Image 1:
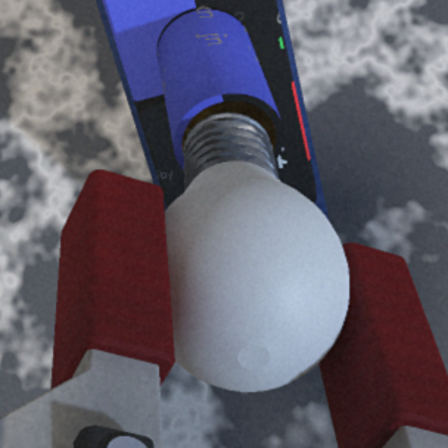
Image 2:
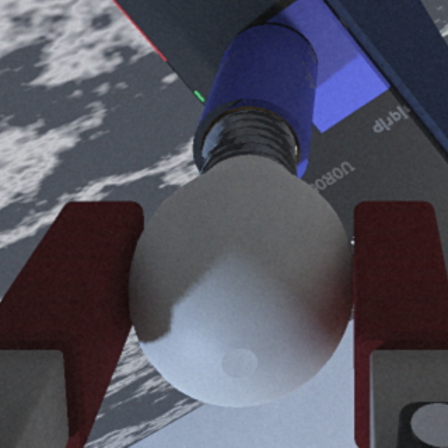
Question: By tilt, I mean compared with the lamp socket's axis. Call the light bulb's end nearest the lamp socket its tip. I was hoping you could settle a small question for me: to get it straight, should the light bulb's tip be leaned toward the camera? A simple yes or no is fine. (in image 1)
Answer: Yes

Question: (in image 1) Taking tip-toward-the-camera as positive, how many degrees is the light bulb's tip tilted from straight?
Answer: -3 degrees

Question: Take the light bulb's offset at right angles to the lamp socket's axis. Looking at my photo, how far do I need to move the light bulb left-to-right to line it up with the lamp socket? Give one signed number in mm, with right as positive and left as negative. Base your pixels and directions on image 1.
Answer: +0.6 mm

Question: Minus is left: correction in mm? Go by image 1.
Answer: 0.6 mm

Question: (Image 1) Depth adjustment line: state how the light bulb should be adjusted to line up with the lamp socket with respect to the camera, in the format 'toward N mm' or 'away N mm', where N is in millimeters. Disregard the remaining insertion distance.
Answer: toward 0.7 mm

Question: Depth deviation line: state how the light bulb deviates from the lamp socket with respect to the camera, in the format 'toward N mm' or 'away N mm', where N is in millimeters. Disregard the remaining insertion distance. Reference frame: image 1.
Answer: away 0.7 mm

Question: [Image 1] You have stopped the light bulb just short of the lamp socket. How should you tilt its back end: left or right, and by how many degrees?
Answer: Right, 4°

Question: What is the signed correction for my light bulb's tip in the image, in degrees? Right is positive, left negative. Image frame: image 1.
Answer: -4°

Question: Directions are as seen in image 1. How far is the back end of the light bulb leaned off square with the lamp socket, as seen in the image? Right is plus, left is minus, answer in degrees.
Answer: -4°
